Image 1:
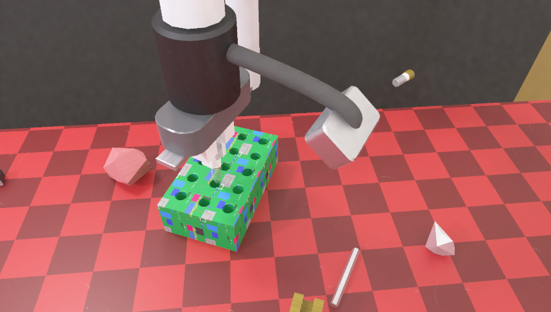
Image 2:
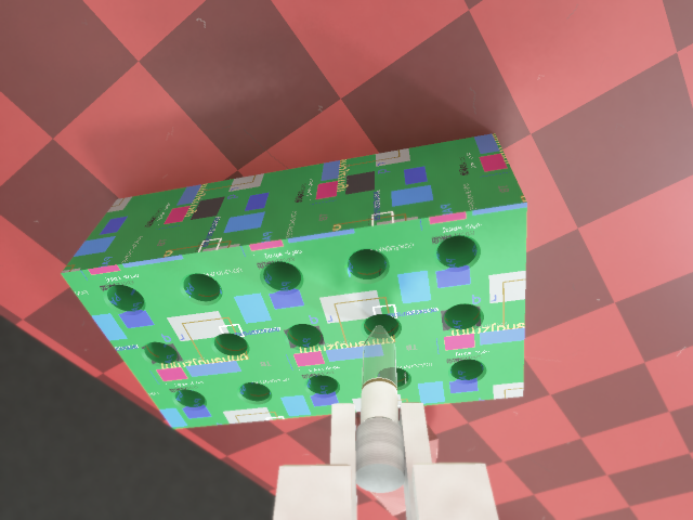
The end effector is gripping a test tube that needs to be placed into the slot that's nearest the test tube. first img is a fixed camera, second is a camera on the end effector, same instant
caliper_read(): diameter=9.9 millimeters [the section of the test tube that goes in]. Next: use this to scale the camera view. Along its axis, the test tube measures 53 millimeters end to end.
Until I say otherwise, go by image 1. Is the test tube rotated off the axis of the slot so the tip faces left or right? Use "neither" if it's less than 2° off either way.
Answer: left

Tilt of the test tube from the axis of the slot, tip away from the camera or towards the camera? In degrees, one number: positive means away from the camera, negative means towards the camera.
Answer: 2

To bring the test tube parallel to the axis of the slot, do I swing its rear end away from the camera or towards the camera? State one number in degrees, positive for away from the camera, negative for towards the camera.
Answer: 2

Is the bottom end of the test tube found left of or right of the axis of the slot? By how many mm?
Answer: right, 2.1 mm

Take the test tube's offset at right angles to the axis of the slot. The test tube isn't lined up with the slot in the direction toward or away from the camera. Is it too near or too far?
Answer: Too near
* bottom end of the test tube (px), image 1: (217, 182)
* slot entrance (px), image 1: (215, 183)
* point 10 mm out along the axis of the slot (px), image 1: (214, 176)
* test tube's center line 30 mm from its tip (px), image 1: (215, 162)
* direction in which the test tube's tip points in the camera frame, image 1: [-0.07, 0.70, 0.71]
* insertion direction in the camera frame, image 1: [-0.01, 0.71, 0.70]
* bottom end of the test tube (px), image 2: (379, 327)
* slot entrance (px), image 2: (381, 328)
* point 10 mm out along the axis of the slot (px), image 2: (381, 351)
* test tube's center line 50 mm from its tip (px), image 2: (379, 467)
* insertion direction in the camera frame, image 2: [0.04, -0.63, 0.78]
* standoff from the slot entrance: 1.7 mm
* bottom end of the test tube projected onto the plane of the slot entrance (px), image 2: (379, 323)
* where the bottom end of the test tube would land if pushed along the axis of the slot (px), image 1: (217, 183)
